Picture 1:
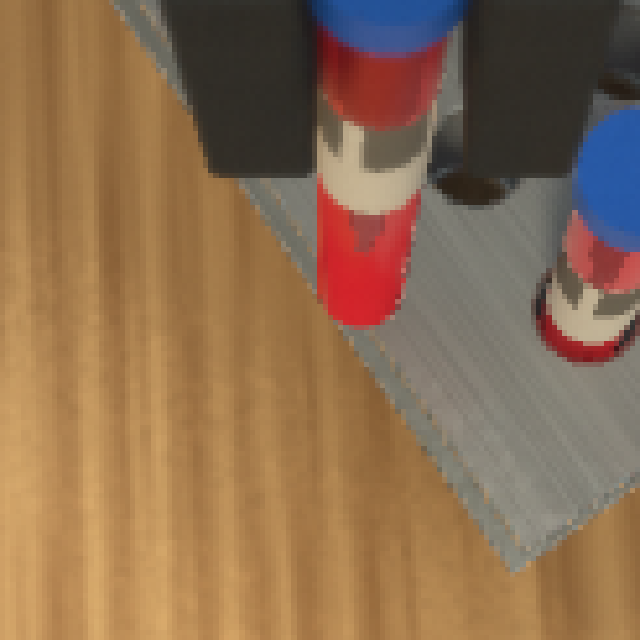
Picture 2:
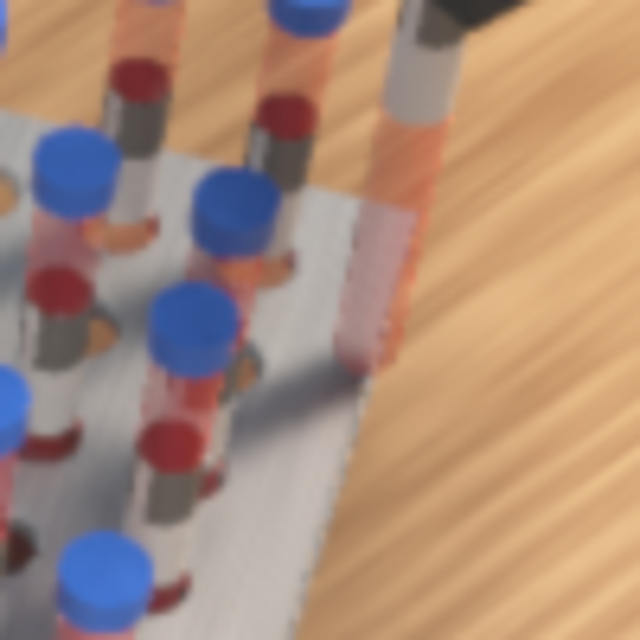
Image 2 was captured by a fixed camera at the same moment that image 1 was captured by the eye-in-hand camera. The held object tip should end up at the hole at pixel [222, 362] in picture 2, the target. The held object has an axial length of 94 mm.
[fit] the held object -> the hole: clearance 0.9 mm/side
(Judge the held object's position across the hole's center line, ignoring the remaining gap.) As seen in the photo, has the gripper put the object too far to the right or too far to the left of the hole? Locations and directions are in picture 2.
It has put it too far to the right.
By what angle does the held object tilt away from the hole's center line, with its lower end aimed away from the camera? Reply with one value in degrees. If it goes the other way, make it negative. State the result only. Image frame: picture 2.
-1.3
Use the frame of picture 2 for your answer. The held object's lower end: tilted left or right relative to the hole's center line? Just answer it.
right
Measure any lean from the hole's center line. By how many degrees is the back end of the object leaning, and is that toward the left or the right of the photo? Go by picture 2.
1.5°, toward the left.
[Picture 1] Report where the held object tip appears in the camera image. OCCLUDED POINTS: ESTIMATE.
(360, 286)
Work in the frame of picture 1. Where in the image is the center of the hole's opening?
(475, 155)
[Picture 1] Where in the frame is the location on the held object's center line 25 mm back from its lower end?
(366, 226)
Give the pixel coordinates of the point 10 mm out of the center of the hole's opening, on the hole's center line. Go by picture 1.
(478, 127)
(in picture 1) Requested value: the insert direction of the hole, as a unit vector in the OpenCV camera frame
[0.00, 0.23, 0.97]
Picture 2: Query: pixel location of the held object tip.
(363, 354)
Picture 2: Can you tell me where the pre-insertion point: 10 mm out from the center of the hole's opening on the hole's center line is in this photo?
(231, 313)
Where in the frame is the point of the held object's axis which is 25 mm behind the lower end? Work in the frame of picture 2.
(390, 224)
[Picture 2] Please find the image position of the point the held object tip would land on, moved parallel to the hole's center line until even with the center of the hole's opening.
(360, 367)
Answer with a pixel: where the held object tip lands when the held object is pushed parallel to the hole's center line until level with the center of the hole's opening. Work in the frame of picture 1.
(361, 292)
